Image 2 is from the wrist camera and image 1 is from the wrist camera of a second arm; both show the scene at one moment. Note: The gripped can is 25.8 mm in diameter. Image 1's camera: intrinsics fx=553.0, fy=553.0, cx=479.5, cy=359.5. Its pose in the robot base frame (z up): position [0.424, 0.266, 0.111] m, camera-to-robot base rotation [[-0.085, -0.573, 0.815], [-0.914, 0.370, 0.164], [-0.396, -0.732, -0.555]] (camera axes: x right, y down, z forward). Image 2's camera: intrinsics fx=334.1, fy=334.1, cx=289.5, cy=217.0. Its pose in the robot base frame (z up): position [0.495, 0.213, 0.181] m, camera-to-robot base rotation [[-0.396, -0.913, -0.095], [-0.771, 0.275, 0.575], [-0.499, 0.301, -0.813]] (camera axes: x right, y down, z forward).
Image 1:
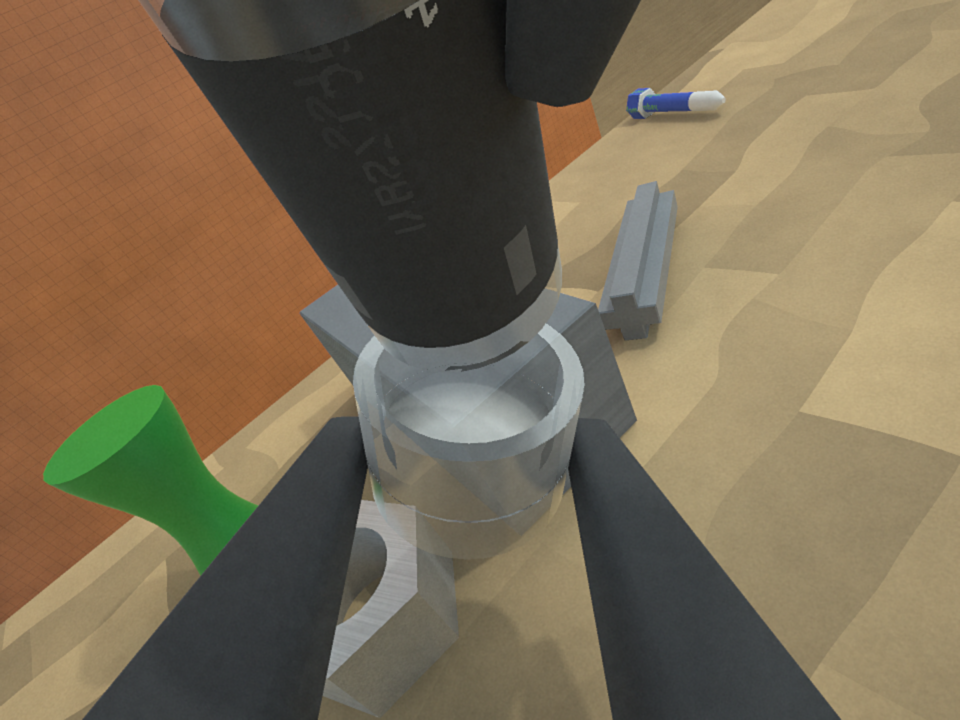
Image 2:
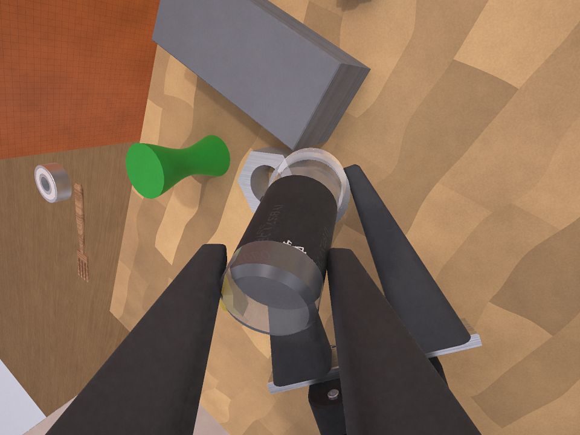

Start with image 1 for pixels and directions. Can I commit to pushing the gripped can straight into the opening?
Not yet. Tilt the gripped can's rear end 14° to the right and 17° away from the viewer, pivoting on its leading end. Move the gripped can 0.5 mm to the right and 1.9 mm toward the viewer. Then push it straight in.
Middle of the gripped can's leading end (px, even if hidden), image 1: x=465, y=294
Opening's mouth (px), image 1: x=469, y=369
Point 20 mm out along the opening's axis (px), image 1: x=470, y=247
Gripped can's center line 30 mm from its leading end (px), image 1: x=381, y=87
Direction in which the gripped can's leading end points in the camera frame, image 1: [0.22, 0.50, 0.83]
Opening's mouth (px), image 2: x=308, y=194
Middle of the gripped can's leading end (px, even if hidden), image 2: x=303, y=196
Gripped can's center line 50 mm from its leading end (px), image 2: x=266, y=305
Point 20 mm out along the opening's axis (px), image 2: x=305, y=205
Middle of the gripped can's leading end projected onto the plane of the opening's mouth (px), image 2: x=305, y=190
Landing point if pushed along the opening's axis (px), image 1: x=465, y=361
